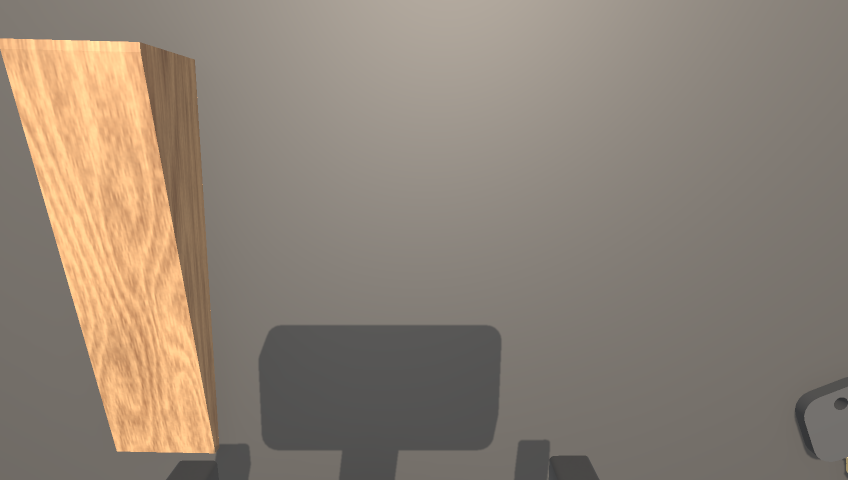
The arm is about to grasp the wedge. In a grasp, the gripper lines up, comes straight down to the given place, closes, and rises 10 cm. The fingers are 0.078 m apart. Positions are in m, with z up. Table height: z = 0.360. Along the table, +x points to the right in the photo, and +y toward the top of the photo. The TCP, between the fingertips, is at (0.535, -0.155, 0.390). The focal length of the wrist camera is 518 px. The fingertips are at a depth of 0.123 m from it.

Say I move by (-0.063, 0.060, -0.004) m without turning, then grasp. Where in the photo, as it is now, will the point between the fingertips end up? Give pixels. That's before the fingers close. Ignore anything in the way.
(94, 217)

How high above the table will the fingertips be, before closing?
0.027 m

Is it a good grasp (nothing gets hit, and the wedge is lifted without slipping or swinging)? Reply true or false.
false

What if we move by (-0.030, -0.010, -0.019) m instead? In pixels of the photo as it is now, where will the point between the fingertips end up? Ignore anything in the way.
(280, 460)

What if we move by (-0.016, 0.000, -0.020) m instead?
(332, 425)
